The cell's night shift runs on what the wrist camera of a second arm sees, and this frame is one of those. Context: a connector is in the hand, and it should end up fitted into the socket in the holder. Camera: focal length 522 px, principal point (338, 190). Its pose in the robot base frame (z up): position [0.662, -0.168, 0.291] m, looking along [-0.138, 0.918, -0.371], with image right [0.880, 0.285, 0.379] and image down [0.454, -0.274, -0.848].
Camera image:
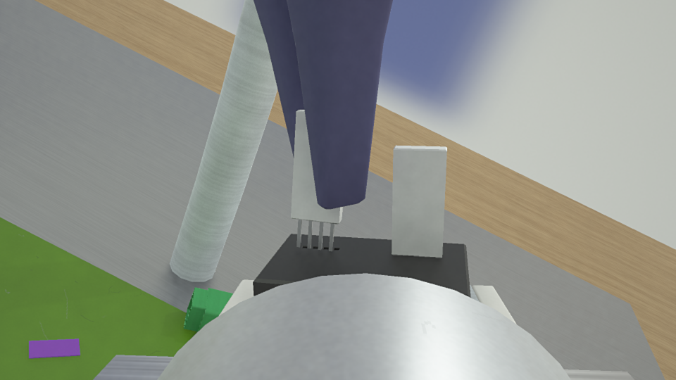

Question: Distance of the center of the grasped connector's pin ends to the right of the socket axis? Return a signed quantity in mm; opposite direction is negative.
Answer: -1.4

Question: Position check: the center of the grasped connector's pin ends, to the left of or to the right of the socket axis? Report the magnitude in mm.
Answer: Left, 1.4 mm

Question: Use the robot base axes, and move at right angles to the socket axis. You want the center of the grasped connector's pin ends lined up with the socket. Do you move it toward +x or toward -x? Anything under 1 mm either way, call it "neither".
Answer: neither

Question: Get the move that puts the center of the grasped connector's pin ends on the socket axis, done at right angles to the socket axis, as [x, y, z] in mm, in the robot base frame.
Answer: [0.8, 1.8, 0.3]

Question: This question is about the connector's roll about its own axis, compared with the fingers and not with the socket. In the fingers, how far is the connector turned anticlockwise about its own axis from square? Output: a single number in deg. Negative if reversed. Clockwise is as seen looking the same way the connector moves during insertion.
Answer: -31.5

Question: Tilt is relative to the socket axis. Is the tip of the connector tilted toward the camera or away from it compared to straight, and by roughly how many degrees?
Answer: Toward the camera, 3.3°

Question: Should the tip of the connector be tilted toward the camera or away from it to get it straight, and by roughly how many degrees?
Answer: Away from the camera, 3.3°

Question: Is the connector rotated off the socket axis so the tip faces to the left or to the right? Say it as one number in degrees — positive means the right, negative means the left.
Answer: -5.0

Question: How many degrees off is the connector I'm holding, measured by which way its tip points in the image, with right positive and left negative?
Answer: -5.0°

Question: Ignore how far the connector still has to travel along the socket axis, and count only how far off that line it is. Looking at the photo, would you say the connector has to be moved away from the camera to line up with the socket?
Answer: Yes

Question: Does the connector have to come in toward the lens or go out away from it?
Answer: out

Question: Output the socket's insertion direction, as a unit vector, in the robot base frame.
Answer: [0.41, 0.00, -0.91]
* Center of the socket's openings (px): (320, 247)
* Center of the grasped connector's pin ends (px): (314, 248)
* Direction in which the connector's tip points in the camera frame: [-0.07, 0.97, 0.22]

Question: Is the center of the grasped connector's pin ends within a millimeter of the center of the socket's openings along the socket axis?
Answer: Yes
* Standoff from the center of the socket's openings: 0.5 mm
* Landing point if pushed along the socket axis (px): (314, 250)
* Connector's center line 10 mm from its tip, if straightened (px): (313, 207)
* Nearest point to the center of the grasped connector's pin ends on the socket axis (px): (320, 246)
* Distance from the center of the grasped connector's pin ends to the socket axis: 2.0 mm
